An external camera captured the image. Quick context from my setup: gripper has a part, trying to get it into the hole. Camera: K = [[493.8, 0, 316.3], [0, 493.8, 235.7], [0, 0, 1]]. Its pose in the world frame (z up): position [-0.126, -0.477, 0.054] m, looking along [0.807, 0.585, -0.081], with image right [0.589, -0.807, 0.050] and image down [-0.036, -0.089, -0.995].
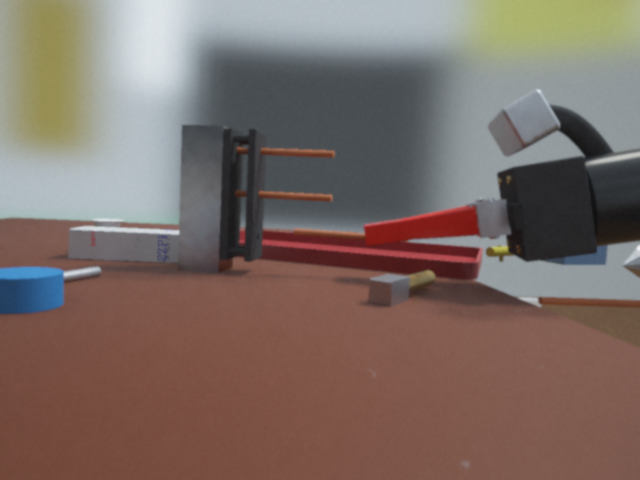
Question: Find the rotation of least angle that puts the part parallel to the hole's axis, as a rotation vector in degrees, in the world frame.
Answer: [-1, 0, -5]
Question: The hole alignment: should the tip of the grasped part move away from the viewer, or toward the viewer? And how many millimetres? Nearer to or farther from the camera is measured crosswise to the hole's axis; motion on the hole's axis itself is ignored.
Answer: Unclear from this view: probably between 7.0 mm toward and 4.0 mm away. A closer look or another angle would help.
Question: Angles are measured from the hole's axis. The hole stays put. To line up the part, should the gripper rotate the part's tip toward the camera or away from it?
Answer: Rotate the tip 5.4° away from the camera.
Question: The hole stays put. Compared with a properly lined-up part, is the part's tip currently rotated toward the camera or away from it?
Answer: The tip is rotated 5.4° toward the camera.
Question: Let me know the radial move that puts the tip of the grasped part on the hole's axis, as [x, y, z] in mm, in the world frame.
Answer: [-1.8, -0.9, -5.2]
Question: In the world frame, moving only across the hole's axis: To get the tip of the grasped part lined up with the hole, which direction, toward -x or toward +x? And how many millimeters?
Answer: Unclear from this view: probably between 9.0 mm -x and 2.0 mm +x. I'd look again from closer, or from another side.
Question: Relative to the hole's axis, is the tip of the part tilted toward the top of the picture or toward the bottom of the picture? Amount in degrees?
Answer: Up, 0.6°
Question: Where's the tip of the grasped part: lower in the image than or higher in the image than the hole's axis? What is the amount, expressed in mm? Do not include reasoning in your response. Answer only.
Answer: Higher, 5.4 mm
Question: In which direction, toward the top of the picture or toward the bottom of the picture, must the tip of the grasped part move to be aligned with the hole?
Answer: Down
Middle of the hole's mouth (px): [258, 237]
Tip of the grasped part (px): [294, 231]
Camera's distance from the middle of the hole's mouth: 33.7 cm
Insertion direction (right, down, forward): [-0.98, -0.06, 0.16]
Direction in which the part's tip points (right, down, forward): [-0.99, -0.07, 0.07]
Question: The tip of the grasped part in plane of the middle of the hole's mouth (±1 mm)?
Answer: No
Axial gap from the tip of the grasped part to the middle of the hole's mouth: 24.4 mm
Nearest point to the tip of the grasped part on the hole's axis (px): [293, 239]
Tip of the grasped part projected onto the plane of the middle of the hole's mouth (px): [259, 229]
